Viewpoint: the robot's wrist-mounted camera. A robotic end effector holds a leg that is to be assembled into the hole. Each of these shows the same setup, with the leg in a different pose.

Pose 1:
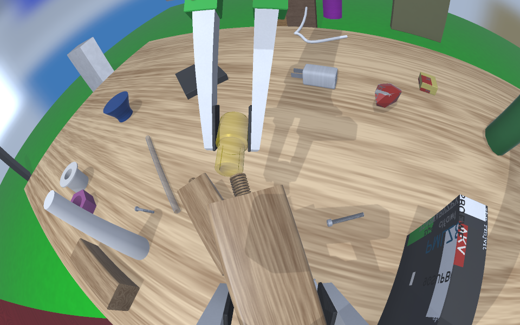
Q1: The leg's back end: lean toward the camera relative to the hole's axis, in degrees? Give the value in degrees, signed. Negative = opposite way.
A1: -9

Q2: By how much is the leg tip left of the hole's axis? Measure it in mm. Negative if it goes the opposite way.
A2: -4
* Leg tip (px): (237,176)
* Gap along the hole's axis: 3 mm

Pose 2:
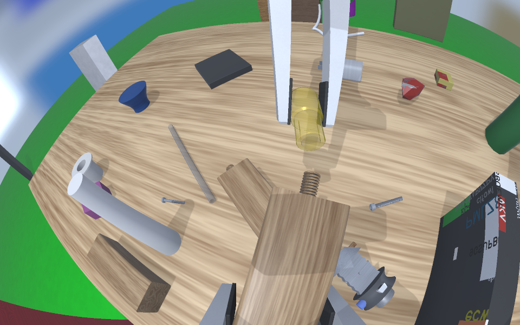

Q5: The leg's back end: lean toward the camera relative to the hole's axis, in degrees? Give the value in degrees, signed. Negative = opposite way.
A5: -11

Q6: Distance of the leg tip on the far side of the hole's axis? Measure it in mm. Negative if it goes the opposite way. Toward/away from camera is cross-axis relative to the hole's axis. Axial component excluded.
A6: +7

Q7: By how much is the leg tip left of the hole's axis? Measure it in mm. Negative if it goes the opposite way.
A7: +1
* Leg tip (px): (312,174)
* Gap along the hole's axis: 12 mm

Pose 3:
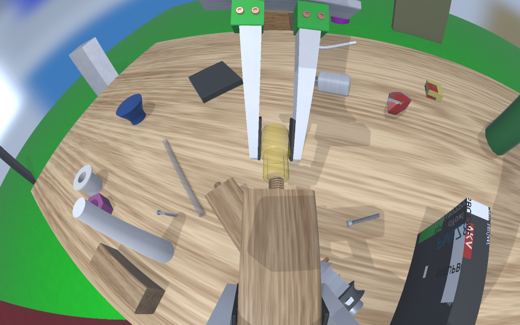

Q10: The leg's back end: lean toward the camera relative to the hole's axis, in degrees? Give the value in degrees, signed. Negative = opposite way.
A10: 0

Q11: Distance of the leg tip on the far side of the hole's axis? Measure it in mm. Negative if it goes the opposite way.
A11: 0

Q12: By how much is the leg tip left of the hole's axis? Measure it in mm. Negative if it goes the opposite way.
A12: 0
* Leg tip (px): (276,180)
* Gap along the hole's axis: 1 mm

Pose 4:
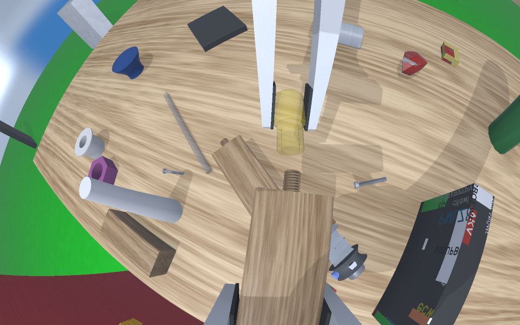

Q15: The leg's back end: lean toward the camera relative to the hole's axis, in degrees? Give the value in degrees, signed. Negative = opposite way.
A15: +5

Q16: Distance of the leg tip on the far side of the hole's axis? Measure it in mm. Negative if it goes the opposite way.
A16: -3

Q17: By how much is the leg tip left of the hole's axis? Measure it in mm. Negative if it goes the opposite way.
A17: -1
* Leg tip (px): (292,172)
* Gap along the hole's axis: 12 mm

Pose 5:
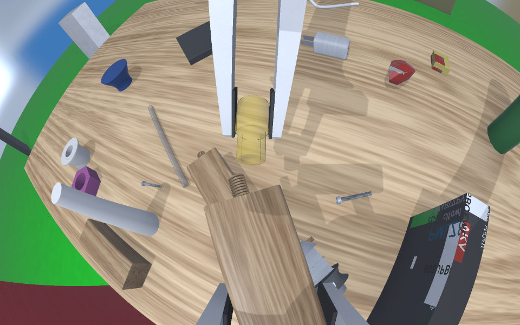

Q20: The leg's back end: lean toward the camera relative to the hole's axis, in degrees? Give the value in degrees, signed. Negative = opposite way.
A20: +2

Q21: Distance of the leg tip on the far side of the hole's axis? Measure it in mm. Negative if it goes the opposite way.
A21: +4

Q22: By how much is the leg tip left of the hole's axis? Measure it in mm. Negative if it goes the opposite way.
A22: +6
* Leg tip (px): (235,177)
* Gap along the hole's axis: 7 mm

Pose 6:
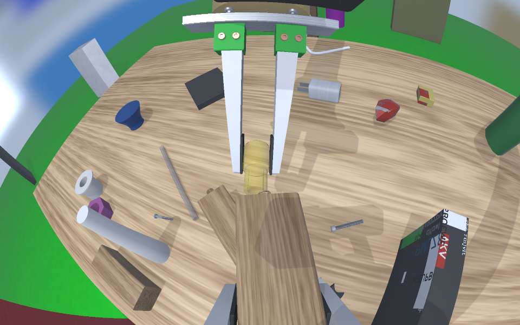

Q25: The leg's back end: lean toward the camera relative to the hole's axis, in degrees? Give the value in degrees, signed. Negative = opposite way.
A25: +15

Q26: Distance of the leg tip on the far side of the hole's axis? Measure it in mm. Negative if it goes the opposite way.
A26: 0

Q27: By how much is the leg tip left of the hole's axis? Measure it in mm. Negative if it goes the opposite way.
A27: -5
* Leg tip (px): (264,194)
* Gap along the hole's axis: 2 mm

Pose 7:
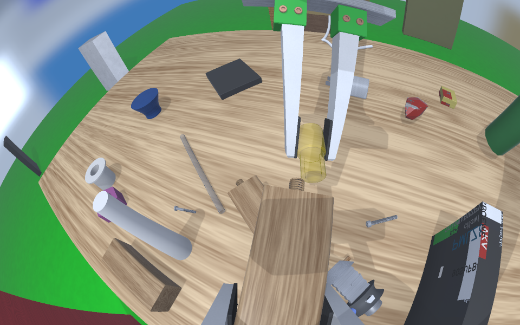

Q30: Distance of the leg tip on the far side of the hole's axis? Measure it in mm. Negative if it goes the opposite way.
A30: -2

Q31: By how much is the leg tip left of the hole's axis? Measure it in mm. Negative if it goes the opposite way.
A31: +9
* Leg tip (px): (297,181)
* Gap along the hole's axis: 3 mm

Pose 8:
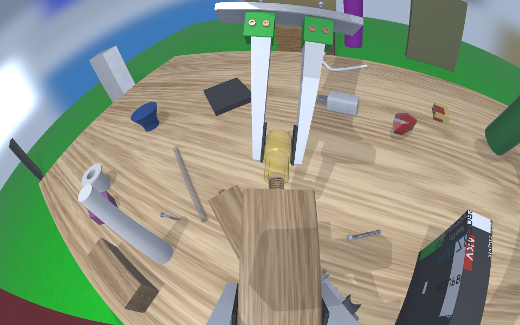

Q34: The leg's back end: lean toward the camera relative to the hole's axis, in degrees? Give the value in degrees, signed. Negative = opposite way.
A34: -6

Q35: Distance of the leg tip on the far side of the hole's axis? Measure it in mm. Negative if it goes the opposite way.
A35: -4

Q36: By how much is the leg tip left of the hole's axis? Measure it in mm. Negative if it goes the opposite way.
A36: 0
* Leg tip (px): (276,180)
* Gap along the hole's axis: 3 mm
